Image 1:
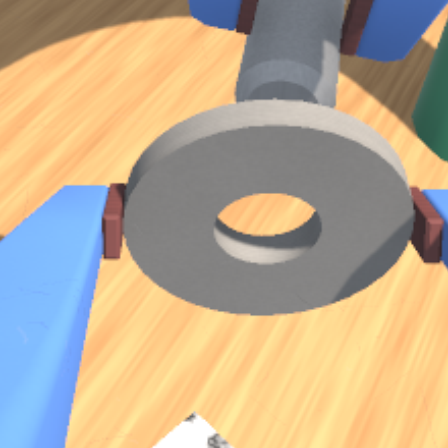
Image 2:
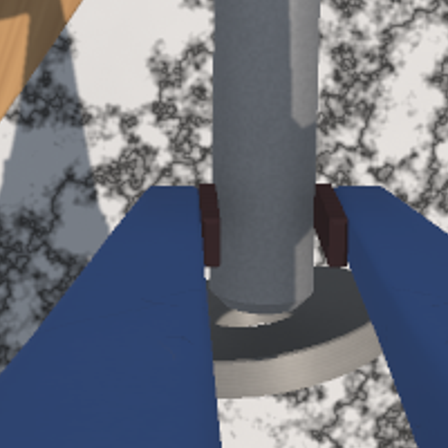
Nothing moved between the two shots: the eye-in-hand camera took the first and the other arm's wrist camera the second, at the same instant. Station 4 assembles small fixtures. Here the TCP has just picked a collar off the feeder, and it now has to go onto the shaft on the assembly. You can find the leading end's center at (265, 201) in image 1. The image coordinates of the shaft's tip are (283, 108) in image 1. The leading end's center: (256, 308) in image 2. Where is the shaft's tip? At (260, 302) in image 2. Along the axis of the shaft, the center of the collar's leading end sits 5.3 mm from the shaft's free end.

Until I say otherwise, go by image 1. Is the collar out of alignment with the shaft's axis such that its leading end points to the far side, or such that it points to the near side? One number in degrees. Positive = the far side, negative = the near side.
0
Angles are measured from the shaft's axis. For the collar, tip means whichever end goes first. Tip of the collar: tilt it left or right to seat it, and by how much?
Right by 10°
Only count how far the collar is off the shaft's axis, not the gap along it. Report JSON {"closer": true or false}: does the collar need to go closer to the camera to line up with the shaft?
{"closer": true}
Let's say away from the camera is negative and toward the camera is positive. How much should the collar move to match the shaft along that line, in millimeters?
+13 mm
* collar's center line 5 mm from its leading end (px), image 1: (267, 229)
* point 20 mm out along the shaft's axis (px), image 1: (266, 217)
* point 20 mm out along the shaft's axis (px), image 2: (258, 443)
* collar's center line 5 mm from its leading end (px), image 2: (261, 340)
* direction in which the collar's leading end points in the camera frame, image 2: [-0.17, -0.98, -0.07]
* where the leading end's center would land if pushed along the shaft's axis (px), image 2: (256, 273)
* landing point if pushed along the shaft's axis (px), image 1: (269, 175)
